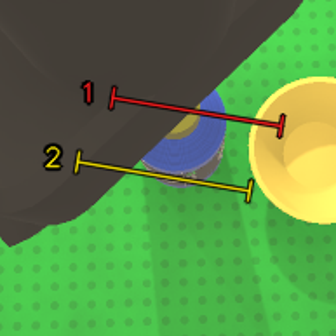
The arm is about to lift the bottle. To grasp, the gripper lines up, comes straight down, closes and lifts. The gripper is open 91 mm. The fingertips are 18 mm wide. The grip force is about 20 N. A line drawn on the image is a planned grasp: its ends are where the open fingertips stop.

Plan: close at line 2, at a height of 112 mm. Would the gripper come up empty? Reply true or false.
true
